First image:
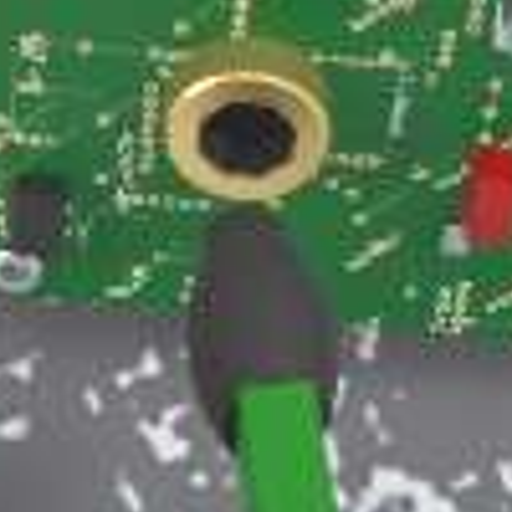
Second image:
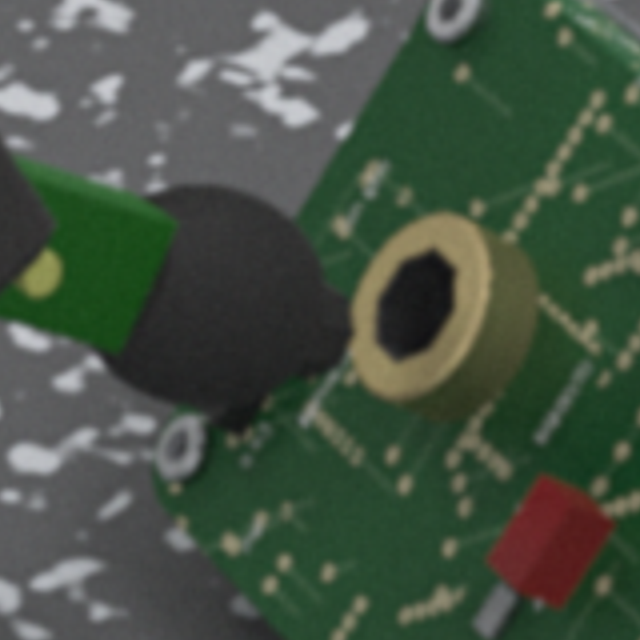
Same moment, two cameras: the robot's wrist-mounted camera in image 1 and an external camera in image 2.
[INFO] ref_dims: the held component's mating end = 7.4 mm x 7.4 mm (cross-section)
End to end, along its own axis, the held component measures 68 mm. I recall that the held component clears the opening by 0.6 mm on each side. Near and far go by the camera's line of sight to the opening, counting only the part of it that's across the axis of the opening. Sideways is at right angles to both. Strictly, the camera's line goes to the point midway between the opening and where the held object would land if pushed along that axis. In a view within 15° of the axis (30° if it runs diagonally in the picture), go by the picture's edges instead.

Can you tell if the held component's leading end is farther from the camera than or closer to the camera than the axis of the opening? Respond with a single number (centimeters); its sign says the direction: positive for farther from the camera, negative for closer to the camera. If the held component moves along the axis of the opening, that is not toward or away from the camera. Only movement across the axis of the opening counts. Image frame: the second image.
0.1
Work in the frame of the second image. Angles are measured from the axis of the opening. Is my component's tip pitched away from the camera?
Yes.
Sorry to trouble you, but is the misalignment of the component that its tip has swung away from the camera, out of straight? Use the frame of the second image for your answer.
Yes
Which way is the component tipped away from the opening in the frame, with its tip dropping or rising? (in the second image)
rising
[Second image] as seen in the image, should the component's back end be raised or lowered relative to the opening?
it should be raised.
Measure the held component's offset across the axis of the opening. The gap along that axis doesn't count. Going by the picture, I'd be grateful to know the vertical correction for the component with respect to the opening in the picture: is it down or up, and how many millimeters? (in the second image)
Up, 5 mm
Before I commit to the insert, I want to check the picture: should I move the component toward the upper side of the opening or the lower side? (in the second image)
Move it toward the upper side in the picture.
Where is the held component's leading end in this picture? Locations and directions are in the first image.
(242, 231)
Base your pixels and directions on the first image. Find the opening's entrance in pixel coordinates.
(246, 140)
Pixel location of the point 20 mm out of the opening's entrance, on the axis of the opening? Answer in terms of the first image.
(238, 289)
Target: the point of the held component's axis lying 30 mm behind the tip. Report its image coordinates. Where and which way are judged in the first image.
(287, 494)
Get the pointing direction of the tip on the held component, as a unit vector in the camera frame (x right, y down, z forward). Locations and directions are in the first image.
[-0.16, -0.69, 0.71]
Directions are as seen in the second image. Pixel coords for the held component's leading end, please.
(320, 332)
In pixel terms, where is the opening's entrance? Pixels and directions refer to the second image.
(415, 305)
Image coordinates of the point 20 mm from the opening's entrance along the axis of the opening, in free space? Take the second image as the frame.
(234, 220)
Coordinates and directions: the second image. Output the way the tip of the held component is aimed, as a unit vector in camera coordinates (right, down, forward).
[0.66, 0.11, 0.75]
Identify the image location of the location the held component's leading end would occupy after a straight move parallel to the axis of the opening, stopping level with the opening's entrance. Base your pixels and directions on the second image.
(383, 361)
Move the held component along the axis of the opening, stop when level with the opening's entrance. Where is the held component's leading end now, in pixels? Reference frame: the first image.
(245, 181)
